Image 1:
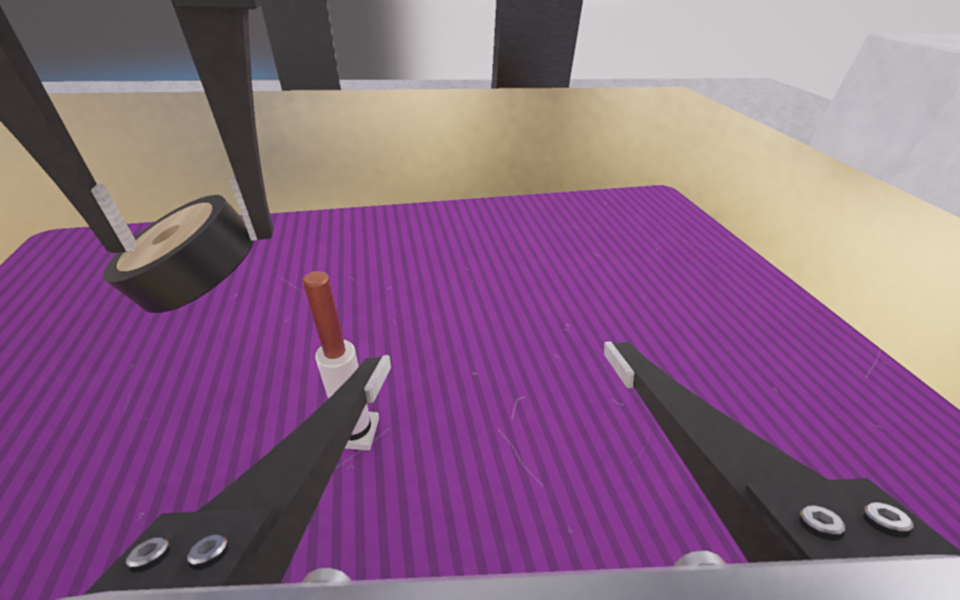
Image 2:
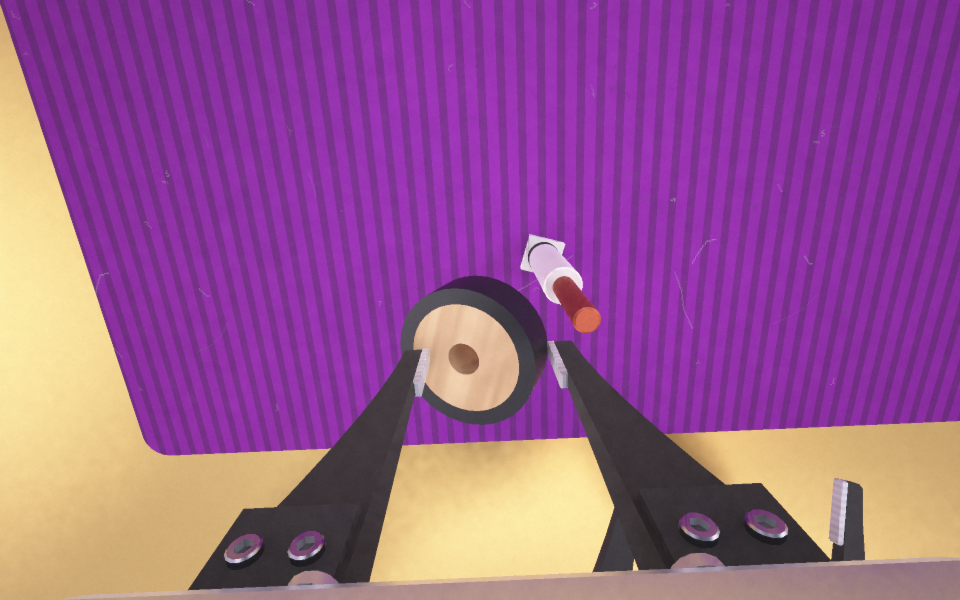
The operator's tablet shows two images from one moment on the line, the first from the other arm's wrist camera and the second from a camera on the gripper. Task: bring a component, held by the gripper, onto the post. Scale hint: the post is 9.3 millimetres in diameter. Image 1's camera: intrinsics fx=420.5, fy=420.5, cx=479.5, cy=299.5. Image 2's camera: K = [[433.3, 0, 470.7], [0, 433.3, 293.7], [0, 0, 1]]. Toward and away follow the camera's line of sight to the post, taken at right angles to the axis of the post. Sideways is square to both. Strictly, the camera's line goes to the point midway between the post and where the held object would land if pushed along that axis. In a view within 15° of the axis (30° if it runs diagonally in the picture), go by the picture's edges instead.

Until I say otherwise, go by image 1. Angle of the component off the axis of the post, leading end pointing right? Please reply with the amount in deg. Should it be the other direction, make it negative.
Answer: 21

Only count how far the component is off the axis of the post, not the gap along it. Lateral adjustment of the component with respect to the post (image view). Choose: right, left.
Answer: Right

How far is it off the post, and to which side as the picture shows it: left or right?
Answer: 32.9 mm to the left
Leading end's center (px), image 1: (201, 267)
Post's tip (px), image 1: (315, 277)
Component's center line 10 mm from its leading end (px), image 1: (177, 245)
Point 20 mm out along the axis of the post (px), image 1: (302, 230)
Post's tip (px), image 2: (587, 321)
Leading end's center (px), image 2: (482, 339)
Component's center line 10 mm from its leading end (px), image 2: (470, 352)
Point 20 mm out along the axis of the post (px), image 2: (604, 346)
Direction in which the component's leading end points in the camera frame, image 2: [0.39, -0.28, 0.87]
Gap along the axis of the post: 9.3 mm
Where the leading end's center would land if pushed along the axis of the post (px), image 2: (482, 328)
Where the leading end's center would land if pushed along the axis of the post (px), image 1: (212, 289)

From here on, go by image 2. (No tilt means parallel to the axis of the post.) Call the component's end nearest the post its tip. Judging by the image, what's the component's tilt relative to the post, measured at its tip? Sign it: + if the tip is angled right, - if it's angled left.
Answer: 21°

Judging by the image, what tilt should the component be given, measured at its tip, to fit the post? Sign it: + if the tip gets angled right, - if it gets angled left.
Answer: -21°

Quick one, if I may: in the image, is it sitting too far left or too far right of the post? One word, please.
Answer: left
